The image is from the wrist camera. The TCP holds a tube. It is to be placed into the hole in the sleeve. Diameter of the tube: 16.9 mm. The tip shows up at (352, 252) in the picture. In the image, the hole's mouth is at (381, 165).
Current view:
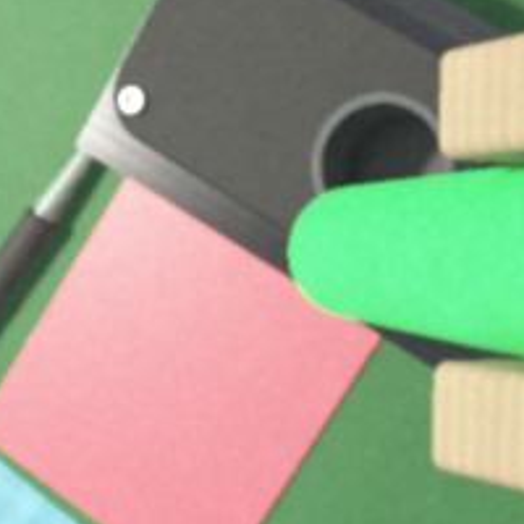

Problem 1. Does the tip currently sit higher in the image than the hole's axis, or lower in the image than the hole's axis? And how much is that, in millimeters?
12.0 mm lower

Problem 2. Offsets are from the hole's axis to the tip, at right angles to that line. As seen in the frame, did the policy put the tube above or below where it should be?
Below

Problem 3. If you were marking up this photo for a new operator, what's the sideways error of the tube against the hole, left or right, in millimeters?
Left, 2.0 mm

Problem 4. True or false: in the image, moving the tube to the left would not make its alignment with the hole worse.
False

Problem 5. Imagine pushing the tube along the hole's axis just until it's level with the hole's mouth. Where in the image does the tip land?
(366, 253)

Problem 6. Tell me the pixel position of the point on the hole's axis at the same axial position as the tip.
(367, 160)

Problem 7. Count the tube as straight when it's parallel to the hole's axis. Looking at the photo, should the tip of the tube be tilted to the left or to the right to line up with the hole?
To the right.

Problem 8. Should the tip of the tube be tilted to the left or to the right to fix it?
The tip should be tilted to the right.

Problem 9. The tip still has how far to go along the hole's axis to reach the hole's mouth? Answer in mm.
Unclear from nearly end-on: roughly 2 to 21 mm. A side view would settle it.

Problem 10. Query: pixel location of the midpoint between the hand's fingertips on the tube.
(498, 261)

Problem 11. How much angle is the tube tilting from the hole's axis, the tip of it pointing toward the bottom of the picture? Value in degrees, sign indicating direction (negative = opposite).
-1

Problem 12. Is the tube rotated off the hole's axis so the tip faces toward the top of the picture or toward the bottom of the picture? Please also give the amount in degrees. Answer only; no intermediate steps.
1° up

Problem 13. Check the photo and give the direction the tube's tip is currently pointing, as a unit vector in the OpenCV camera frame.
[-0.25, -0.03, 0.97]

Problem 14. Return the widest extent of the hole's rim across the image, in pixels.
126

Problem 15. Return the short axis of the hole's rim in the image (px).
122

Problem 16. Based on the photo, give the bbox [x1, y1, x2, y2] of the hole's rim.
[320, 102, 443, 227]

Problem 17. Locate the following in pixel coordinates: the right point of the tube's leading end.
(414, 251)
